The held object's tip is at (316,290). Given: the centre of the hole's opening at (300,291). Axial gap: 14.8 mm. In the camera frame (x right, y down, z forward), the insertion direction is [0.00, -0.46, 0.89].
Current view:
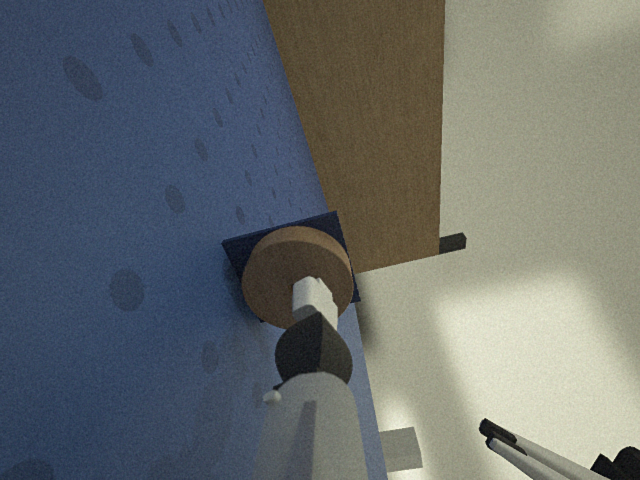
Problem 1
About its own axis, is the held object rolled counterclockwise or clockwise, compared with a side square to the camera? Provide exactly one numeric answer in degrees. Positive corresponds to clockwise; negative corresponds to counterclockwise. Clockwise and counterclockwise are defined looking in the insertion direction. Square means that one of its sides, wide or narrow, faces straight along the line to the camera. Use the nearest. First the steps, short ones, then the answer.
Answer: Across its tip, its midline runs from (306,294) to (325,285)
Square to the camera, that would run from (304,289) to (327,290)
So it's rolled about 35° counterclockwise
=> -35

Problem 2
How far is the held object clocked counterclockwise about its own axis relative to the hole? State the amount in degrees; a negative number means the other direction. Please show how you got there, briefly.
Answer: Across its tip, its midline runs from (306,294) to (325,285)
Matched to the hole, that would run from (305,292) to (326,287)
So it's rolled about 17° counterclockwise
=> 17

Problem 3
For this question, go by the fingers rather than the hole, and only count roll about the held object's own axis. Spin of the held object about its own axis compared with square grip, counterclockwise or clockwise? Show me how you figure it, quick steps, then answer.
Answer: Across its tip, its midline runs from (306,294) to (325,285)
Square in the fingers, that would run from (305,291) to (326,288)
So it's rolled about 24° counterclockwise
=> Counterclockwise

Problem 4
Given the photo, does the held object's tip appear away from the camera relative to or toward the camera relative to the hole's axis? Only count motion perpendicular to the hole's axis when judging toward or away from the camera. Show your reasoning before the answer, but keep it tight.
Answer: Tip at (316,290), hole at (300,291)
Gap along the axis ≈ 14.8 mm
Pushed straight in, it lands at (316,272)
Its miss has a component of 19.8 px toward the camera
Scale that way ≈ 1.55 px/mm
Offset = 19.8 / 1.55 = 12.8 mm
=> Toward

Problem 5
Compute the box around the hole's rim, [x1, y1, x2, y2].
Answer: [286, 280, 314, 302]

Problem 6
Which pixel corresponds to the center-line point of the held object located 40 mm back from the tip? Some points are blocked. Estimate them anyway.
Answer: (314,360)

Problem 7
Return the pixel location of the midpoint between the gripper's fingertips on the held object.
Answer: (320,410)

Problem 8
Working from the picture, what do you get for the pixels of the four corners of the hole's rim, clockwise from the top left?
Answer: (286,285), (307,280), (314,297), (293,302)

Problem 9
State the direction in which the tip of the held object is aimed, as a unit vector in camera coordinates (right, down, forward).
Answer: [0.00, -0.46, 0.89]

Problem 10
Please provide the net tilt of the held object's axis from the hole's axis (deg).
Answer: 0 deg
